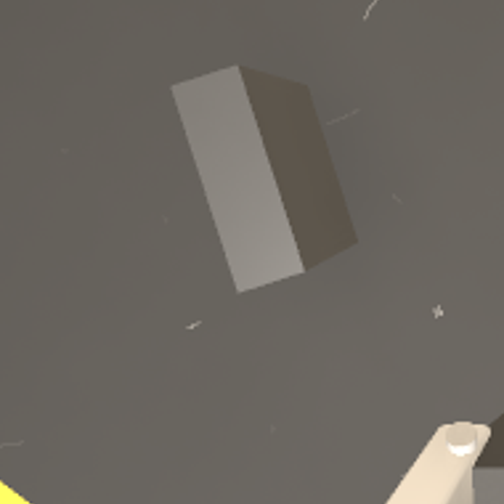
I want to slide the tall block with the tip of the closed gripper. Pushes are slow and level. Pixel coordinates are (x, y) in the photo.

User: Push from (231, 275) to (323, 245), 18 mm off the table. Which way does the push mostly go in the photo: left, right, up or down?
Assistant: right

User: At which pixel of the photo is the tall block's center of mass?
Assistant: (277, 175)

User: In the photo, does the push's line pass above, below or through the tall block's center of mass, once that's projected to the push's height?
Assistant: Below it

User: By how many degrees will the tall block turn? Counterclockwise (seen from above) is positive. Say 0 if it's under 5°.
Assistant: 35
